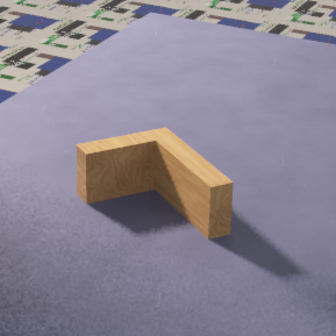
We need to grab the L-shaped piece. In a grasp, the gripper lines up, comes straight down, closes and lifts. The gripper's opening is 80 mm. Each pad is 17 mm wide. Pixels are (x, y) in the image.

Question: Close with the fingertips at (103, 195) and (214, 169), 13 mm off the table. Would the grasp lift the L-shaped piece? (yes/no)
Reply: yes
